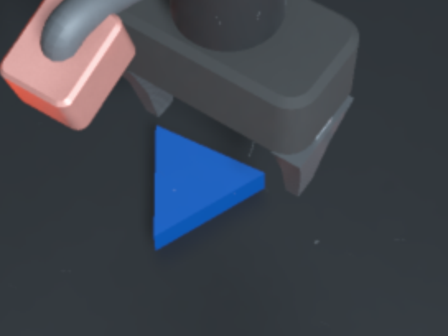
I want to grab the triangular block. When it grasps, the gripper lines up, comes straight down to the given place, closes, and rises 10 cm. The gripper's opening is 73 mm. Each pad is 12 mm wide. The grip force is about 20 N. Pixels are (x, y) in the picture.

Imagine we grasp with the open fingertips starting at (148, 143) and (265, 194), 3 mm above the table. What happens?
It's held firmly, and lifts cleanly.
